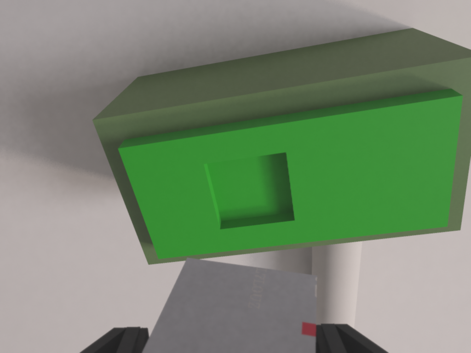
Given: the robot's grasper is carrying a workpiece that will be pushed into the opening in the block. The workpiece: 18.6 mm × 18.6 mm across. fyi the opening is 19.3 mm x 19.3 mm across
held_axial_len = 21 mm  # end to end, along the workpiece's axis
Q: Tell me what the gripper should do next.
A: Swing the workpiece's back end 9 degrees right, pivoting on its leading end. Roll it 10 degrees counterclockwise, as seen from its back end. Shift the workpiece 1.8 mm farther from the camera. Then guide it straight in.

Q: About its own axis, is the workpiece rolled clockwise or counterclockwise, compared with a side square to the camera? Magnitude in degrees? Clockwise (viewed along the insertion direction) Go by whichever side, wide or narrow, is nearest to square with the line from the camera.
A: Counterclockwise, 8 degrees
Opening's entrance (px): [250, 193]
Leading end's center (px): [249, 312]
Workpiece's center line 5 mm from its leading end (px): [243, 339]
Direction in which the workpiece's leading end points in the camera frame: [0.21, -0.48, 0.85]
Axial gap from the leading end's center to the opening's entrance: 37.5 mm
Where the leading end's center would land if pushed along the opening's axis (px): [250, 186]
